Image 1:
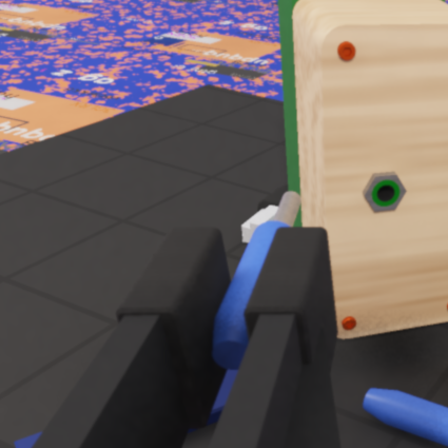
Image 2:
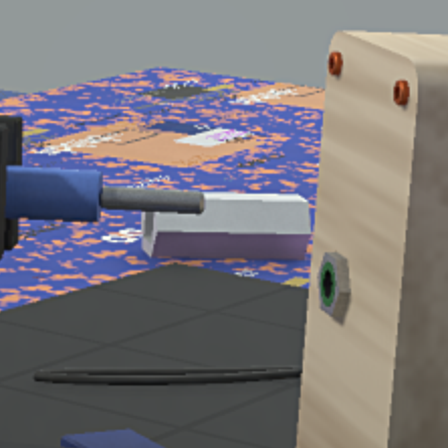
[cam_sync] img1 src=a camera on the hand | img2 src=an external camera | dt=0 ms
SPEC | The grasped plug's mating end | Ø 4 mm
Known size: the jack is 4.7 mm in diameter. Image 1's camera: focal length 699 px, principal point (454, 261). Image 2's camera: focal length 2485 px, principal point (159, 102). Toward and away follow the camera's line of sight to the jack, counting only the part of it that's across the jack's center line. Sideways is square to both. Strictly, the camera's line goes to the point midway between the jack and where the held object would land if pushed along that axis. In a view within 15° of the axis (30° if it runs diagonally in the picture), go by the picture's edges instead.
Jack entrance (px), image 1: (385, 193)
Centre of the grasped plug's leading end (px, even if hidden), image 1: (292, 198)
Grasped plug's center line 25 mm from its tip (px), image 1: (268, 260)
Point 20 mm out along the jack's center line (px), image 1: (411, 229)
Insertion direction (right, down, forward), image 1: [-0.37, -0.49, 0.79]
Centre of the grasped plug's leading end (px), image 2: (204, 203)
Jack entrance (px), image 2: (327, 284)
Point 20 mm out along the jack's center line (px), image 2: (210, 282)
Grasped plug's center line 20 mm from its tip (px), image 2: (88, 196)
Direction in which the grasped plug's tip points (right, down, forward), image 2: [0.99, 0.05, -0.09]
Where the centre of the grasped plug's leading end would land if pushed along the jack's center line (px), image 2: (284, 204)
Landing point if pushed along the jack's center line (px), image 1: (281, 172)
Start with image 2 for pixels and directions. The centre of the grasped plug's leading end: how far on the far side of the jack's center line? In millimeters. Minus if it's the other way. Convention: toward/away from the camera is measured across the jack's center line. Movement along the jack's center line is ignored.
23.2
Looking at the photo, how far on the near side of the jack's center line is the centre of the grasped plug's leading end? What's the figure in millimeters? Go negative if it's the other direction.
-23.2
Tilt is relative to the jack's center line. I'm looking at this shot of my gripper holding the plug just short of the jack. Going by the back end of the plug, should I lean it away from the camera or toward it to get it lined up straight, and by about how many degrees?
Toward the camera, 20°
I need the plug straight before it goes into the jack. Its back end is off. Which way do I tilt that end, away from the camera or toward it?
Toward the camera.
